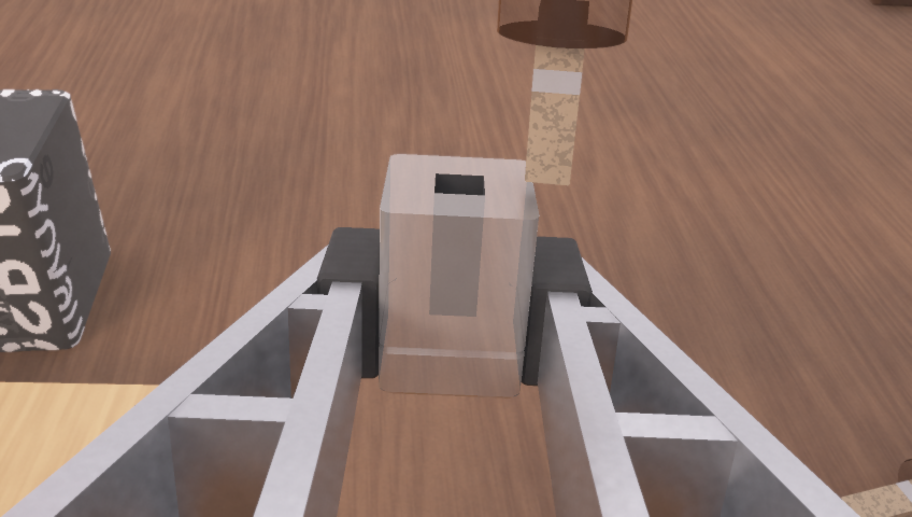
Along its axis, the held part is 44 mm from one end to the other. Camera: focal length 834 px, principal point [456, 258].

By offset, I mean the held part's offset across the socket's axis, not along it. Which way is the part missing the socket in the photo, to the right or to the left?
It's missing it to the right.
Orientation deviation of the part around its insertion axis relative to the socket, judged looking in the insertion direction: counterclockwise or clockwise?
clockwise
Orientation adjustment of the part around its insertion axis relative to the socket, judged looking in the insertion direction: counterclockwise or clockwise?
counterclockwise
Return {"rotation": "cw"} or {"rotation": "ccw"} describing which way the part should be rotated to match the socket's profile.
{"rotation": "ccw"}
